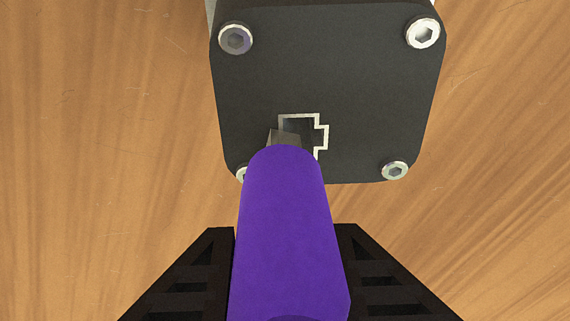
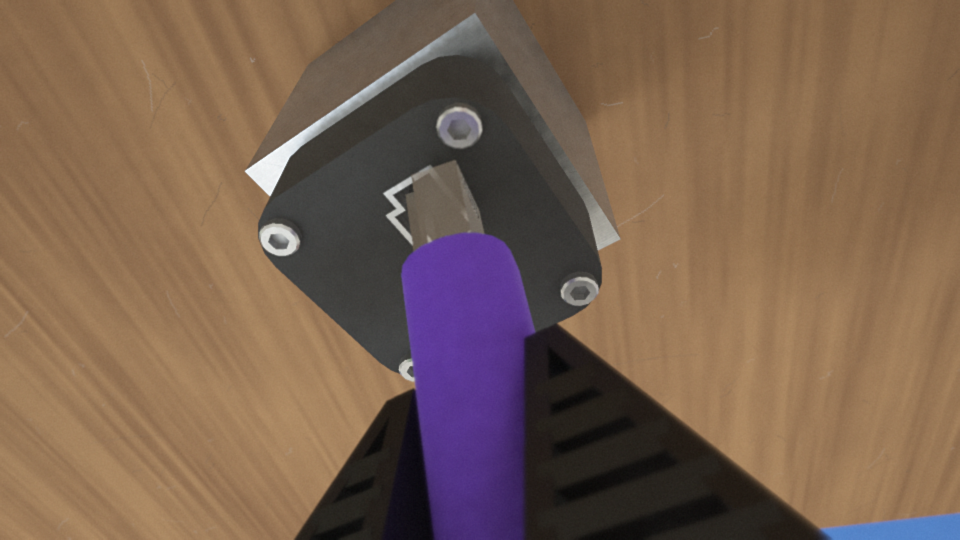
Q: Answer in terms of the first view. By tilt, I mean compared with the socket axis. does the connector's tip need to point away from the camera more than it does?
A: no
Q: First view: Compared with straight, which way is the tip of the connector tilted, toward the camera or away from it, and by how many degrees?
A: Away from the camera, 19°
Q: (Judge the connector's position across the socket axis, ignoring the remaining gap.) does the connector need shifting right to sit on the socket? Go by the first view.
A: yes
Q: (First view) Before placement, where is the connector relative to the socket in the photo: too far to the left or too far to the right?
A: It's too far to the left.
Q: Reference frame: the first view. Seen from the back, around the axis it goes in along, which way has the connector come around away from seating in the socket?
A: Clockwise
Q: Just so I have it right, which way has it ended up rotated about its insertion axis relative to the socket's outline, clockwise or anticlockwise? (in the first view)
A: Clockwise
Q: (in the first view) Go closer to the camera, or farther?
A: Closer.
